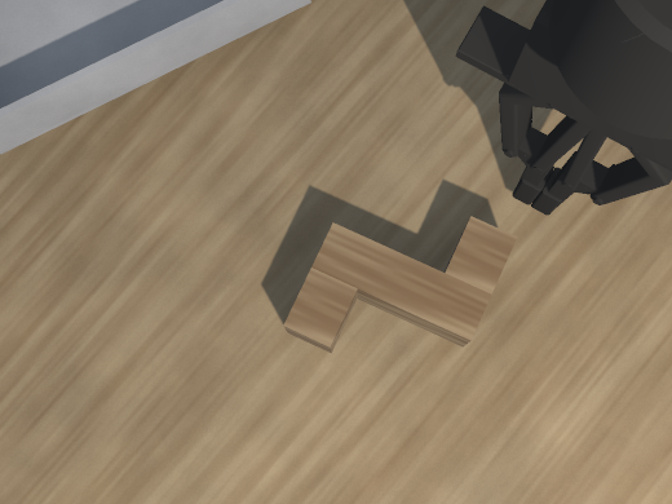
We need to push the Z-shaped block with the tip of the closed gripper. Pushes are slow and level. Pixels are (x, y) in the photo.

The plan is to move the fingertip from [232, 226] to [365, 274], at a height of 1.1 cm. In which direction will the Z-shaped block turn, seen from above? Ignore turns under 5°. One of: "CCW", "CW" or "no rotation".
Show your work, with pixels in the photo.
In the photo, it goes mostly right.
The center of mass is at [399, 286].
The push's line passes through the center of mass.
Pushing right, through the center of mass, slides it with almost no turn.
Answer: no rotation
